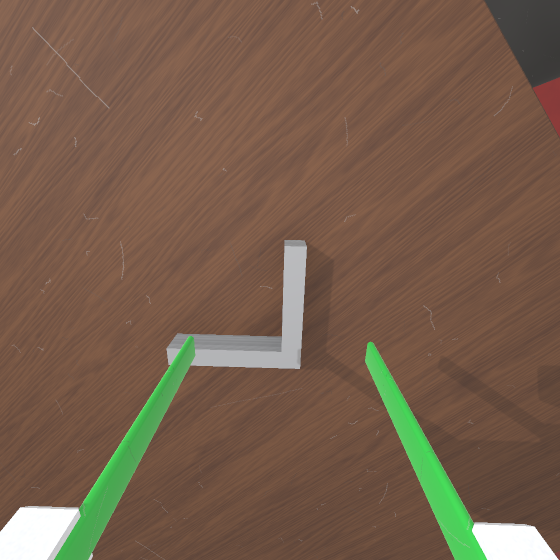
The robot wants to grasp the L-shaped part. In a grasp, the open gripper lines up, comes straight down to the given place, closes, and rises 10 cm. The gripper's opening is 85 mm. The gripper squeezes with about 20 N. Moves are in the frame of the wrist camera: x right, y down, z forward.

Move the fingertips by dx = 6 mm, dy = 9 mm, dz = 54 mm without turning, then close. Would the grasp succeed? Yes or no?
No

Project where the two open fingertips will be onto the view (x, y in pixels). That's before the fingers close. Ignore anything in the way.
(228, 340) and (350, 343)
